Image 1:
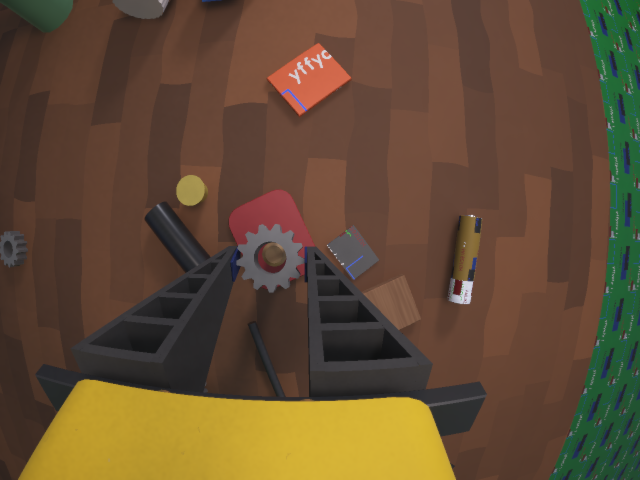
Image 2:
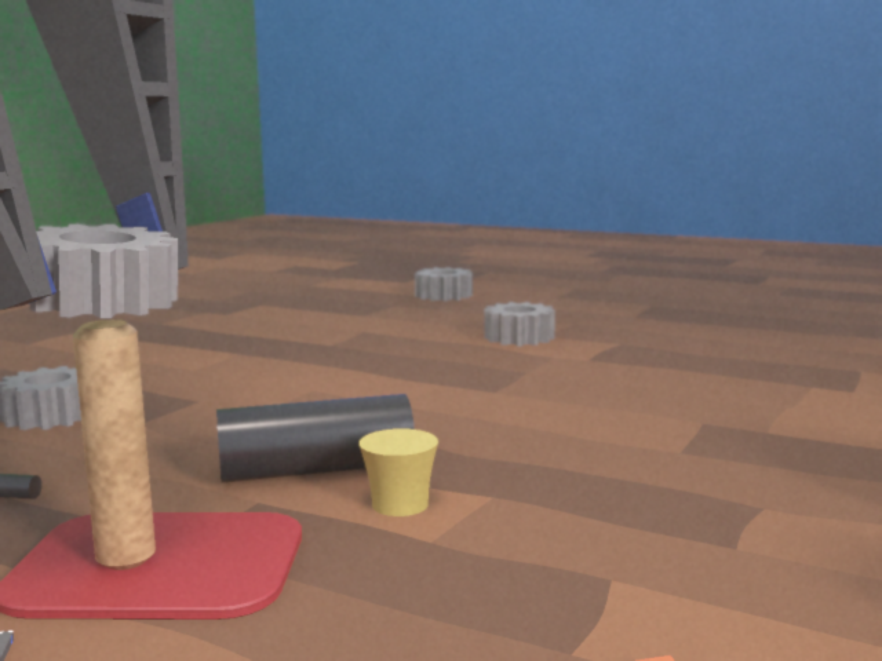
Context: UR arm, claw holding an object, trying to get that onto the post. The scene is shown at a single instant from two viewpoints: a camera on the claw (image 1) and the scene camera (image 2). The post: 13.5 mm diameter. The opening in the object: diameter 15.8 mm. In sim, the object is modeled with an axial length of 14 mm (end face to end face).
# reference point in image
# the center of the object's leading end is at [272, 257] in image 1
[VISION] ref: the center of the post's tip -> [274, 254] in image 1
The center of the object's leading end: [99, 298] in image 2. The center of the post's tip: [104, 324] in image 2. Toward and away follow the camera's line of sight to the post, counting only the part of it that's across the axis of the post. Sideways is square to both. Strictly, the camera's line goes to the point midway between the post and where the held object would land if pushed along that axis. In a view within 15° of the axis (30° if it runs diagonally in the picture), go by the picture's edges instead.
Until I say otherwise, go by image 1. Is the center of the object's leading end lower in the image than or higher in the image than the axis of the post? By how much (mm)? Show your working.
Leading end at [272, 257], post at [274, 254]
Gap along the axis ≈ 5.6 mm
Pushed straight on, it lands at [273, 256]
Its miss has a component of 2.0 px toward the bottom of the picture
Scale that way ≈ 1.85 px/mm
Offset = 2.0 / 1.85 = 1.1 mm
So: lower, 1.1 mm
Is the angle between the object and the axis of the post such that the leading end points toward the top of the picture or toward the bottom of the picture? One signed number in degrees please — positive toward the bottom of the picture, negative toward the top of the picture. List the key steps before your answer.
Leading end at [272, 257]
10 mm back along its center line: [270, 257]
If it were straight, that would be at [270, 259]
The difference has a component of 2.0 px toward the top of the picture
At about 2.03 px/mm, that's 2.0 / 2.03 = 1.0 mm
Its rear end leans asin(1.0 / 10) = 6° that way, so its leading end points toward the bottom of the picture
So: 6
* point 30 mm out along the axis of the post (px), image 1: [268, 261]
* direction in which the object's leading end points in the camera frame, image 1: [-0.05, 0.07, 1.00]
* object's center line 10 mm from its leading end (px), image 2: [98, 254]
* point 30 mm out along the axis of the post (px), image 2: [91, 187]
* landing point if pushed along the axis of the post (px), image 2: [101, 323]
